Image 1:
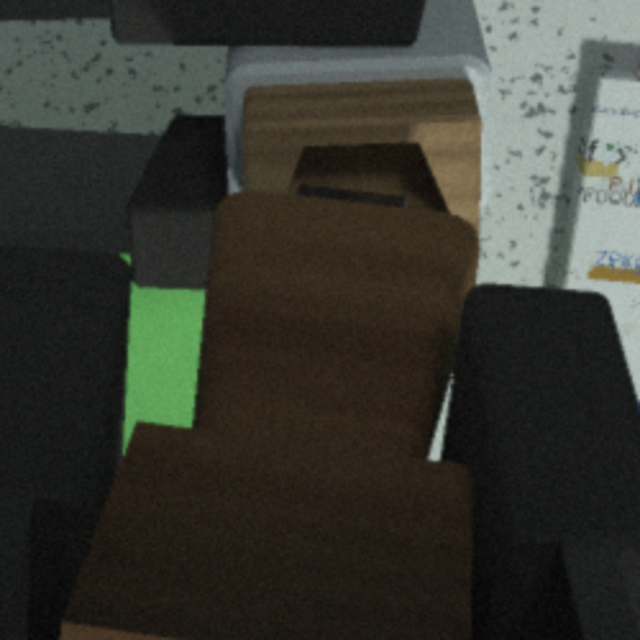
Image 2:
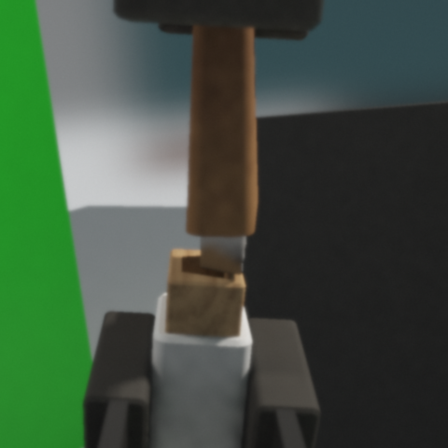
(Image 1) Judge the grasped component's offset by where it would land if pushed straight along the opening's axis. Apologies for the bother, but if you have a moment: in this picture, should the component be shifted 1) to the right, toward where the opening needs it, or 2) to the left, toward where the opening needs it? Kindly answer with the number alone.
1
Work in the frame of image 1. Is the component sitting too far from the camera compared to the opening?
Yes
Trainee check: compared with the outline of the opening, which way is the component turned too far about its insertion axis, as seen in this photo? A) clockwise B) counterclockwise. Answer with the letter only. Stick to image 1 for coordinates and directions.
A
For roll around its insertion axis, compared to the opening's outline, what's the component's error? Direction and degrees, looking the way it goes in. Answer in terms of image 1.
Clockwise 7°
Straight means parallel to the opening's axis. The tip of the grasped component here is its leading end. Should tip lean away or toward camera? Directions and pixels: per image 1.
toward
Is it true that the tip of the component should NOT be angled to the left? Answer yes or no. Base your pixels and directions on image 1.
no
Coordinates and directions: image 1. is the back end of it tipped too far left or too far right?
left
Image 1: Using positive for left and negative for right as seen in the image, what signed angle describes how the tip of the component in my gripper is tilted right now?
-5°
